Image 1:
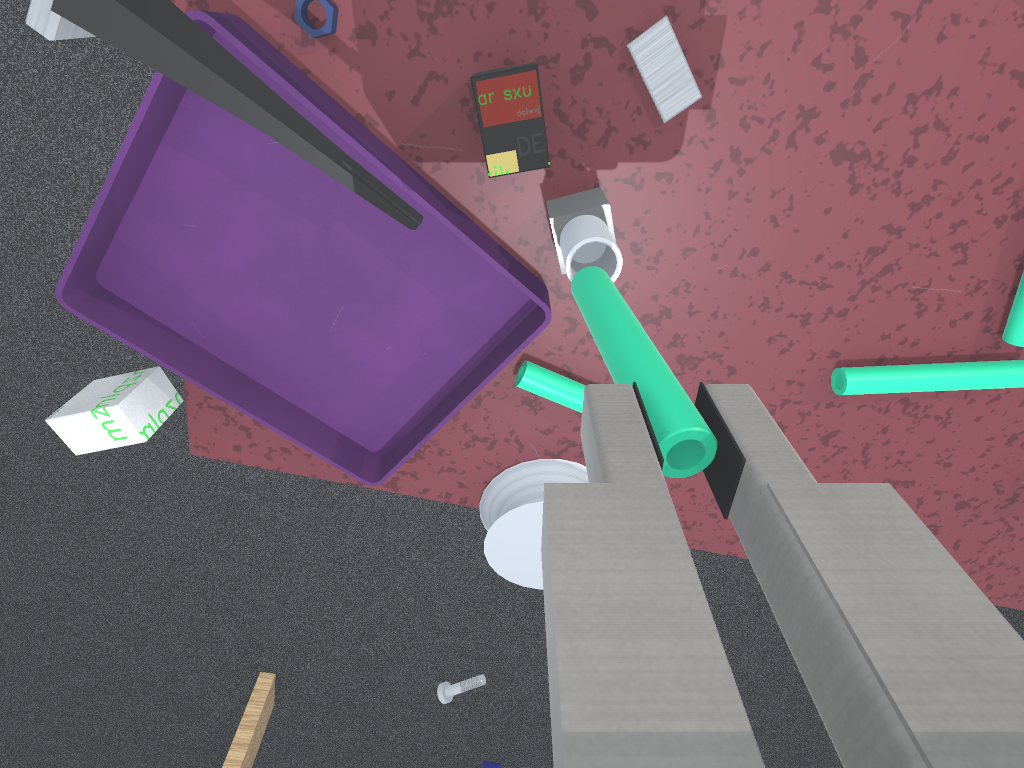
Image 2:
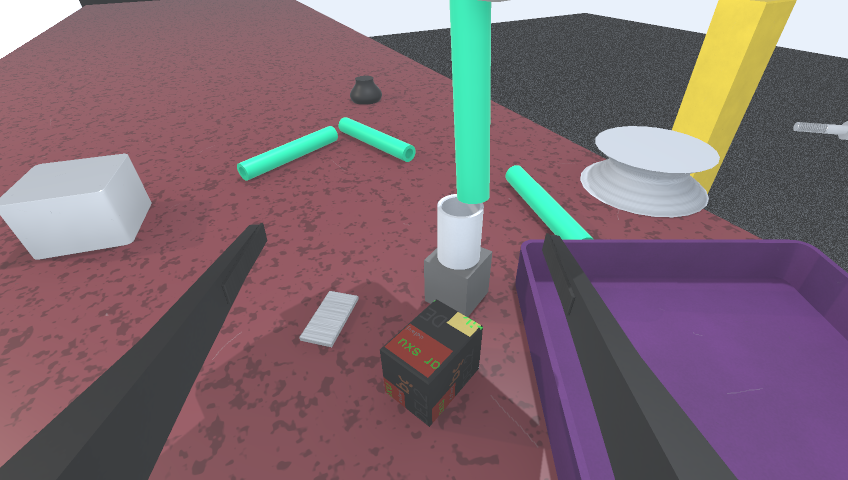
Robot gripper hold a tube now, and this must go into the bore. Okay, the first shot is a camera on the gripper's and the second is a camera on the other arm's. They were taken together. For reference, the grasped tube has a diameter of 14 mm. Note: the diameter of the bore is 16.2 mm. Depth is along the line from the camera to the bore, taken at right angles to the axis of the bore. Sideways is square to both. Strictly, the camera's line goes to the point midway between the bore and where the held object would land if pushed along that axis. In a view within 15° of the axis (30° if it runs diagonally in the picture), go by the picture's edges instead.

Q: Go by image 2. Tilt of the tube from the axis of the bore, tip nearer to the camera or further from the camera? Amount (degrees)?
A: Nearer, 4°
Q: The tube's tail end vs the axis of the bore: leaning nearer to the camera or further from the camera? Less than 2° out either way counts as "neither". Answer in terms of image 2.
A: Further
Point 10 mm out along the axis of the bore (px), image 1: (597, 275)
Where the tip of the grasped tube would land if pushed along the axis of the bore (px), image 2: (473, 201)
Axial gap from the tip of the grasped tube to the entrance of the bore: 2.3 mm
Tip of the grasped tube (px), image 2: (473, 196)
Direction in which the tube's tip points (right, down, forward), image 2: [0.08, 0.84, 0.53]
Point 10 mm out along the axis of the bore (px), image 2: (461, 185)
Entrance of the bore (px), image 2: (460, 205)
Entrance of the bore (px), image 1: (594, 265)
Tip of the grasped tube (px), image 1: (590, 285)
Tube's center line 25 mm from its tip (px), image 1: (607, 316)
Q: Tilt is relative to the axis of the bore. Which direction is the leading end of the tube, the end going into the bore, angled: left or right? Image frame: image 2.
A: right
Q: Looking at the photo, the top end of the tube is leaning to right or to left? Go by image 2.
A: left
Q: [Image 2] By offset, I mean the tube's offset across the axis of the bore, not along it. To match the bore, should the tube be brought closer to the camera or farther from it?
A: Closer
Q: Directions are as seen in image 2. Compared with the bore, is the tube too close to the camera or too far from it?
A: Too far
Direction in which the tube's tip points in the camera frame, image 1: [-0.10, -0.55, 0.83]
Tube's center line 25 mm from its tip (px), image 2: (472, 140)
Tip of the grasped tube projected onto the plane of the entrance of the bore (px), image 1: (589, 282)
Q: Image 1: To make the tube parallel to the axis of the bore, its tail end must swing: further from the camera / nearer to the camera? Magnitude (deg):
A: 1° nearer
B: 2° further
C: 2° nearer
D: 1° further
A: C
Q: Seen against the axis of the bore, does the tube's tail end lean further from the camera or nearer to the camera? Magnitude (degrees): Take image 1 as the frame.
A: Further, 2°
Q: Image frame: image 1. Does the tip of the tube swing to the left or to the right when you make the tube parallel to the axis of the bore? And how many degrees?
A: Right, 5°
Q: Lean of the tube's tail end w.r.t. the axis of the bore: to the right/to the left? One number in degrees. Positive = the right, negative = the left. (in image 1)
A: 5
